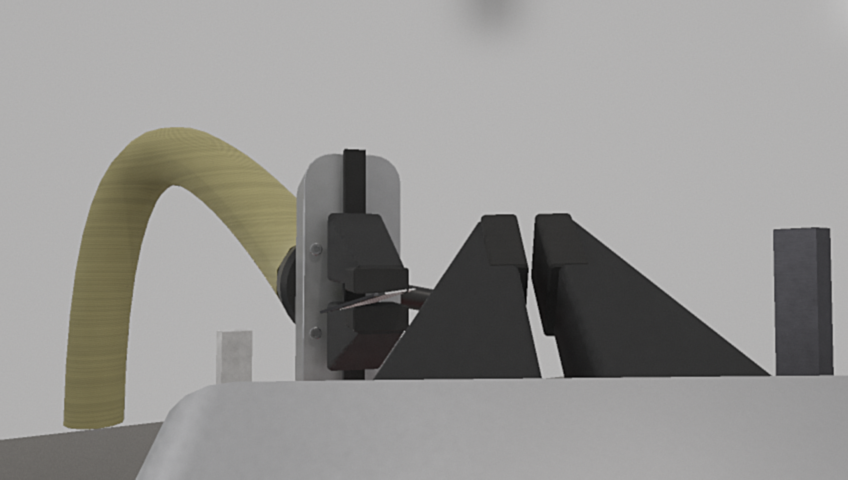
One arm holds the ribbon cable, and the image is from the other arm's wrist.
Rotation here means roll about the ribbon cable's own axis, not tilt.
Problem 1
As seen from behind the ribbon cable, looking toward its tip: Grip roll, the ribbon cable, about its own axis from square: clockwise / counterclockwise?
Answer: Clockwise
